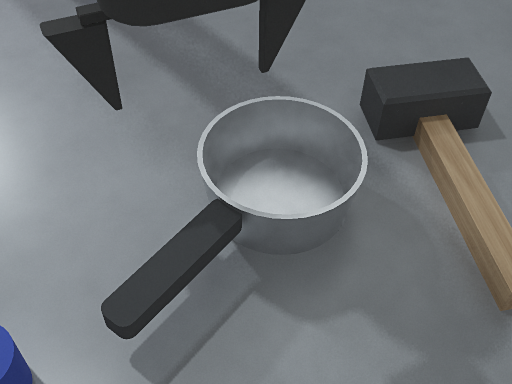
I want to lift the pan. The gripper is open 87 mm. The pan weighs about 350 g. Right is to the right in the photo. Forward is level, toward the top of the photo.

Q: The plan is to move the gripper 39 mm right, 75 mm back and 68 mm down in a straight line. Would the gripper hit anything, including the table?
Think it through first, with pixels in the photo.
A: Path of the gripper's tip: (193, 87) to (256, 258)
Height above the table: 99 mm to 31 mm
After 91 mm, a finger hits the pan at (175, 250).
Answer: Yes
